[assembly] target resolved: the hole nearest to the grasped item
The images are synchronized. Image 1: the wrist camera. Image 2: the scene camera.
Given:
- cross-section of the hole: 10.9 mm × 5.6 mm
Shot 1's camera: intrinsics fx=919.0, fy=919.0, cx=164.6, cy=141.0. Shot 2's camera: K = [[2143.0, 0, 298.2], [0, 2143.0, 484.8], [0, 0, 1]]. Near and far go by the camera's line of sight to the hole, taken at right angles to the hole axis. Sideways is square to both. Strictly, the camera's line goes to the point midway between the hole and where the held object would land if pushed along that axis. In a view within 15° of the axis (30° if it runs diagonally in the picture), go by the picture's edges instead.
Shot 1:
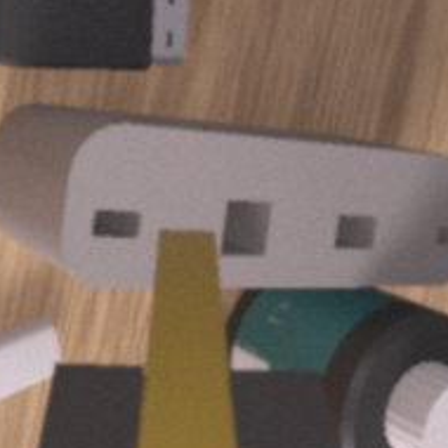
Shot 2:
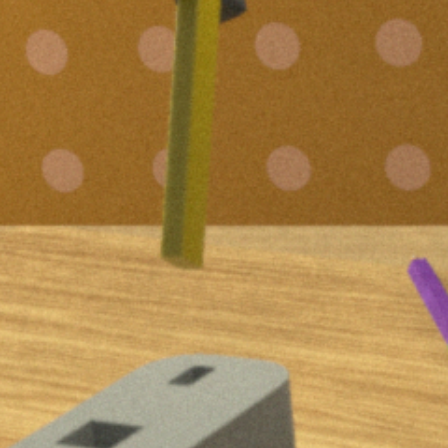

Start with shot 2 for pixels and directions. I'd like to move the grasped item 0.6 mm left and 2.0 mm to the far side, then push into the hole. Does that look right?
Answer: Not yet. Tilt the grasped item's back end 10° left and 31° to the near side, pivoting on its tip. Roll it 8° clockwise, as seen from its back end. Then make that move, and push it straight in.
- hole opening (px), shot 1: (116, 224)
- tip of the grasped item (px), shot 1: (186, 243)
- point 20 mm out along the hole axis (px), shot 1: (167, 246)
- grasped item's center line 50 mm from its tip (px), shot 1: (186, 365)
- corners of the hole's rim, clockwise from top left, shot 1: (94, 209), (141, 211), (138, 238), (91, 237)
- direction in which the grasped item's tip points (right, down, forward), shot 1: [0.02, -0.21, 0.98]
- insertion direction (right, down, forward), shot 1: [-0.51, -0.13, 0.85]
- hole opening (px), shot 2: (191, 375)
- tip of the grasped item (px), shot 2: (181, 263)
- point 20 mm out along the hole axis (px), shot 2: (180, 281)
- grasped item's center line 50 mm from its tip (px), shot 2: (197, 18)
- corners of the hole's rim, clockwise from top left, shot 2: (165, 383), (194, 365), (217, 367), (189, 386)
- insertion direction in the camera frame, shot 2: [0.09, 0.92, 0.39]
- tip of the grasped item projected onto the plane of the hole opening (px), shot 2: (194, 378)
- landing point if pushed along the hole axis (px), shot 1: (123, 216)
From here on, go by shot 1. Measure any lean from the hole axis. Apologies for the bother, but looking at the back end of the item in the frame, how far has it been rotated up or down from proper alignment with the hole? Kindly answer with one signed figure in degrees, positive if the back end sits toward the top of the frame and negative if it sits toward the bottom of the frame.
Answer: -17°
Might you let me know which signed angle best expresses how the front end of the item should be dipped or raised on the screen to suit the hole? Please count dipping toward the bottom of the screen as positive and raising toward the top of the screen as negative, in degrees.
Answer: +17°
